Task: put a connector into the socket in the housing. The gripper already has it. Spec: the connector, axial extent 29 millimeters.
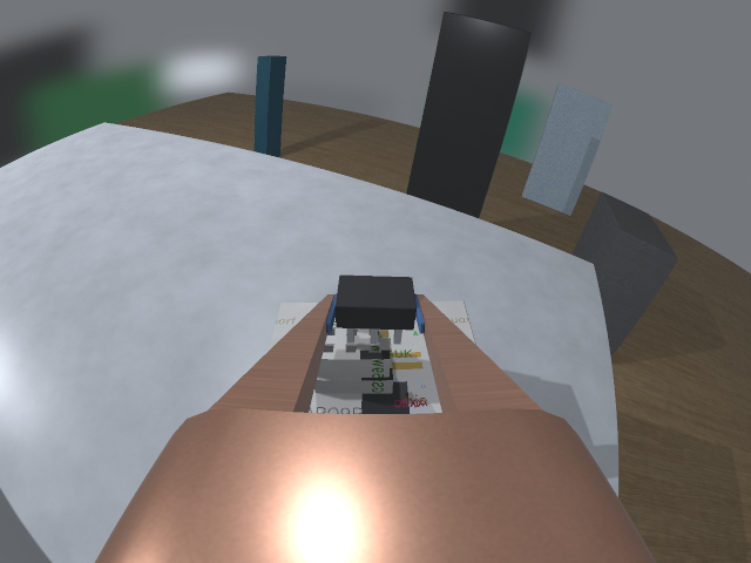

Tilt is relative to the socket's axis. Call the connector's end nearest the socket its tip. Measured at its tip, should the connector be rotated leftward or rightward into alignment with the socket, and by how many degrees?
Rightward, 2°
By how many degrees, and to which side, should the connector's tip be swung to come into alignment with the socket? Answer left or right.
2 degrees, right
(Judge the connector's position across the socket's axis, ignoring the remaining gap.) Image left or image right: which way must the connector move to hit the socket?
Image left
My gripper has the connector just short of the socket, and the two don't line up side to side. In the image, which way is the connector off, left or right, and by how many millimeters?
Right, 11.7 mm
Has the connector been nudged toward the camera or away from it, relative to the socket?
Away from it
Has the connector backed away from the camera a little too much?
Yes
